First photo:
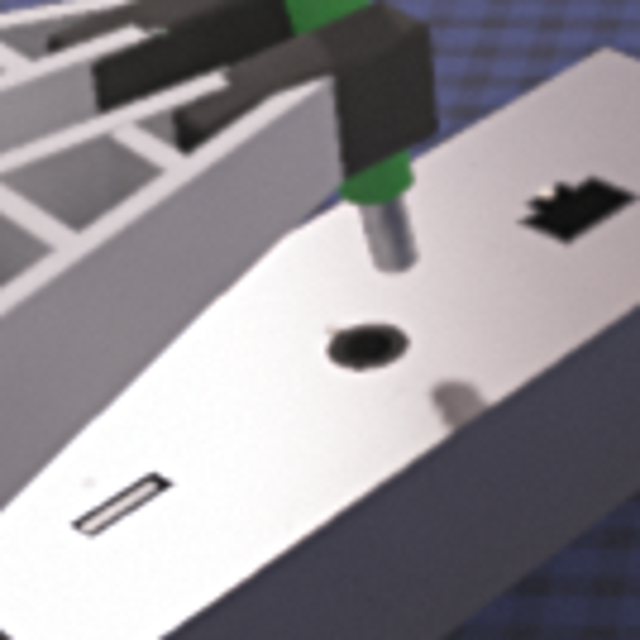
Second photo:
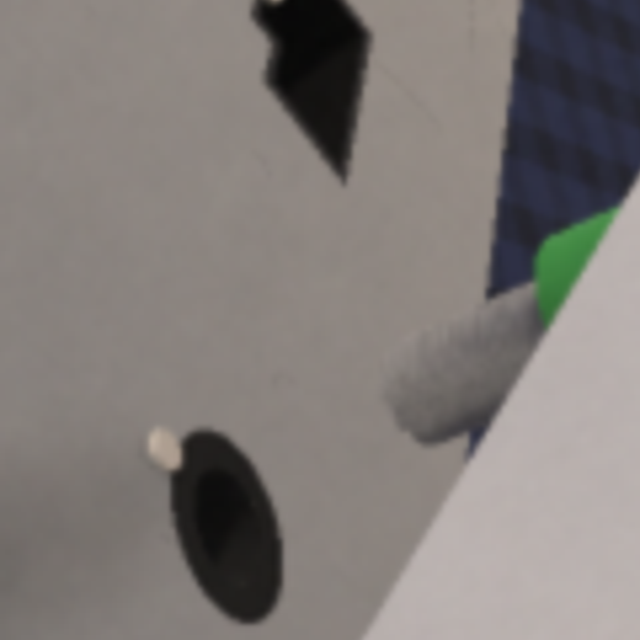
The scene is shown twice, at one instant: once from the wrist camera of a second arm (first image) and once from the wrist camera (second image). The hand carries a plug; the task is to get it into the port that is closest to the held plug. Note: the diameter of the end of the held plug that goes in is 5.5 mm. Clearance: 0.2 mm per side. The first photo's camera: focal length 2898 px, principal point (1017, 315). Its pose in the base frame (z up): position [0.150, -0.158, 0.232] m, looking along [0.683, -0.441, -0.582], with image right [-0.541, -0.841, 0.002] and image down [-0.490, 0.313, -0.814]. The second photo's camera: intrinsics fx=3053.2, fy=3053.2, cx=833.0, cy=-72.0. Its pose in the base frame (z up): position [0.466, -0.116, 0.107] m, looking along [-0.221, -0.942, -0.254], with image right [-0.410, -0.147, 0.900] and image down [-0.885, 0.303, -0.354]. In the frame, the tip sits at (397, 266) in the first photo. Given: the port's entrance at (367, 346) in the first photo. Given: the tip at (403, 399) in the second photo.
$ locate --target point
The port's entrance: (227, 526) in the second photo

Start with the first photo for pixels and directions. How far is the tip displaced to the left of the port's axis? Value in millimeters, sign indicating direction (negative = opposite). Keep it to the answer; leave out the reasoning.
-5
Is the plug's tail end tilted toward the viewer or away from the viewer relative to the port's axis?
away
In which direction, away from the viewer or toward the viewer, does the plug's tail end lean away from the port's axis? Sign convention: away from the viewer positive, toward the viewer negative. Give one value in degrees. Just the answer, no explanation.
+3
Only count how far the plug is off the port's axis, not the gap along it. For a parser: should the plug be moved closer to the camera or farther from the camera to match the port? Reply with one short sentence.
It should be moved closer to the camera.
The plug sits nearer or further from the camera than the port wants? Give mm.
Further, 3 mm.
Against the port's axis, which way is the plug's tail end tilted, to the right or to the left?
left
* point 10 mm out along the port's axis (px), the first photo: (356, 276)
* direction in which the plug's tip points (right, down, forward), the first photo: [0.10, 0.82, 0.56]
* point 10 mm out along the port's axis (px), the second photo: (406, 462)
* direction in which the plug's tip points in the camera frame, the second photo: [-0.85, 0.40, 0.34]
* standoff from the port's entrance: 9 mm
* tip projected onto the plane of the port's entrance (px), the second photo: (253, 453)
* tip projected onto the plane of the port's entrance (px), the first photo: (406, 327)
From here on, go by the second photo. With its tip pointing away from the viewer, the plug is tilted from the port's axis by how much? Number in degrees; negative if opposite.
+5
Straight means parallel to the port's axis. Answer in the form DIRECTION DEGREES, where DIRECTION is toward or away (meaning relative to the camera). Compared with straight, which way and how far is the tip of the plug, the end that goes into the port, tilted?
away 5
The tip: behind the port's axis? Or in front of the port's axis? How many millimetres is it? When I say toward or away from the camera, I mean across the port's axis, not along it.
behind, 5 mm
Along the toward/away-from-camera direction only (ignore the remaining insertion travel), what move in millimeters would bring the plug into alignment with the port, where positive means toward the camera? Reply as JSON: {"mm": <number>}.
{"mm": 5}
